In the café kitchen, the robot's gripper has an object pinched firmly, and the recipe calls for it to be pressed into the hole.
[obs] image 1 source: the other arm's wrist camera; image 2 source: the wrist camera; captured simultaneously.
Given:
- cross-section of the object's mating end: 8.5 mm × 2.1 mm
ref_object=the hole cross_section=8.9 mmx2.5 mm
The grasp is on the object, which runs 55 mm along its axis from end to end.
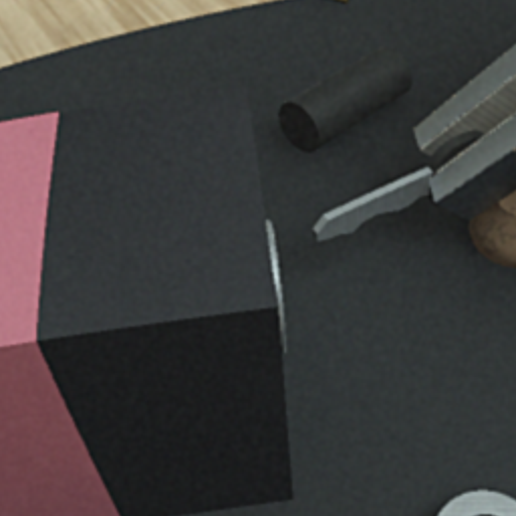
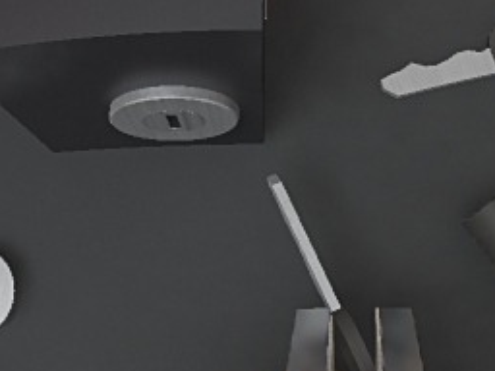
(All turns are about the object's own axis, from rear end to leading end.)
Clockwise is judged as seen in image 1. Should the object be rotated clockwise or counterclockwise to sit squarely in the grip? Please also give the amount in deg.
7° clockwise
